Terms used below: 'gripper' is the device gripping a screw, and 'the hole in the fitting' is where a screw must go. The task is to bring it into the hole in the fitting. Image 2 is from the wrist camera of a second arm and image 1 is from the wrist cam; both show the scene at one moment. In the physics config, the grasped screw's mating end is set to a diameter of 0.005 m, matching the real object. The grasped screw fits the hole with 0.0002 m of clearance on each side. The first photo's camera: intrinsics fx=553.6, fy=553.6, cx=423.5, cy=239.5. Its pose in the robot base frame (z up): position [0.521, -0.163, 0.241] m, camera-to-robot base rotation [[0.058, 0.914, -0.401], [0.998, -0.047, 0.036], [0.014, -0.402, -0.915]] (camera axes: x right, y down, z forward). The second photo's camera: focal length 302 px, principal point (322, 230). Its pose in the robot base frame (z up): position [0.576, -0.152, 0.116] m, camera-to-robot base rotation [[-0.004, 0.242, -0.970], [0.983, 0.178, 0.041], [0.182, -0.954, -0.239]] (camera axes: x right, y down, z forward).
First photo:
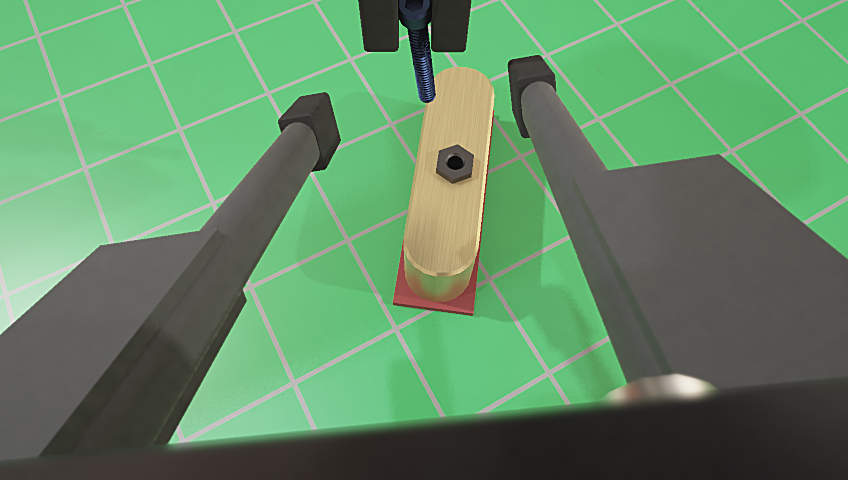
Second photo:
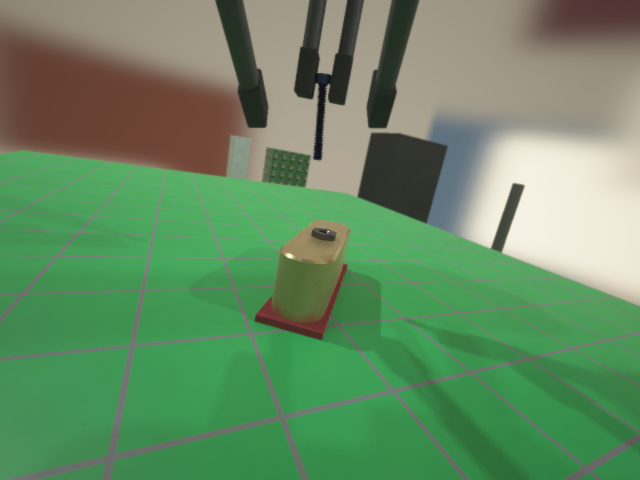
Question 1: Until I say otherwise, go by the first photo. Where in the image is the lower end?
(427, 95)
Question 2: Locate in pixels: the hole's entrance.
(455, 161)
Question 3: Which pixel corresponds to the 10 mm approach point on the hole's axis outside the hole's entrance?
(457, 145)
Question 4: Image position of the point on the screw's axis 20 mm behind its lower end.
(421, 53)
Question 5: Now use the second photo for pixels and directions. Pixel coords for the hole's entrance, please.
(324, 231)
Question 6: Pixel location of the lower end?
(317, 159)
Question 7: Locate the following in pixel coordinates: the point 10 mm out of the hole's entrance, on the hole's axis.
(328, 213)
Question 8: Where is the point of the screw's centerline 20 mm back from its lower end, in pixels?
(320, 116)
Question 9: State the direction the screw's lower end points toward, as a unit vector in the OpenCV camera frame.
[-0.08, 0.93, 0.36]
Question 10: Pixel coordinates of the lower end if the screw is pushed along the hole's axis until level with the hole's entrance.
(305, 227)
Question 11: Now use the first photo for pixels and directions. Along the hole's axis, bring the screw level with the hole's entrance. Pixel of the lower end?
(425, 162)
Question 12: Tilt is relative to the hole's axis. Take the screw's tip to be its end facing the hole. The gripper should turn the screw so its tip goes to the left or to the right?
So the tip goes to the left.
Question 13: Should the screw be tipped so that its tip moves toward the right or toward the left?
Its tip should move toward the left.
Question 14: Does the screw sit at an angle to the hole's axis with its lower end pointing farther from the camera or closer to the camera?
farther
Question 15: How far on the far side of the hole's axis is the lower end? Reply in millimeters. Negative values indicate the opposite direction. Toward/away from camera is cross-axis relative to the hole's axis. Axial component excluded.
-1
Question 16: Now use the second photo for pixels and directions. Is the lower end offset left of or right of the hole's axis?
left
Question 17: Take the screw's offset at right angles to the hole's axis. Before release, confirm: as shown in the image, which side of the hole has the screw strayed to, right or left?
Left
